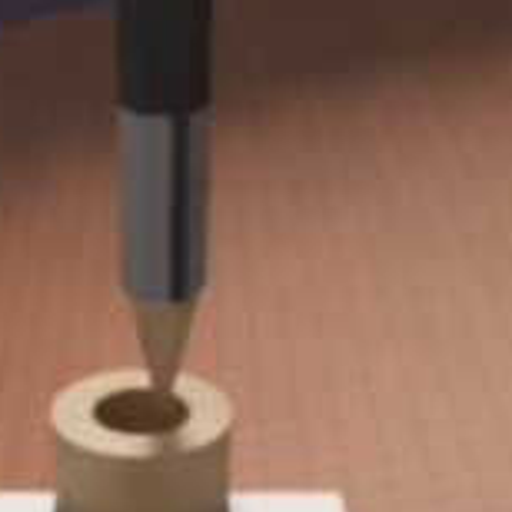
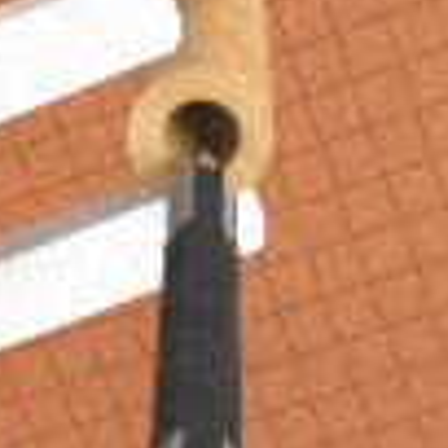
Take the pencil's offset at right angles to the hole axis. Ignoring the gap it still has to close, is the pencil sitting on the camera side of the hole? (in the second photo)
No
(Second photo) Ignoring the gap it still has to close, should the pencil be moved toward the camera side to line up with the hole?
Yes
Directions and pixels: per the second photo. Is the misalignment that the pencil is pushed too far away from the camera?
Yes
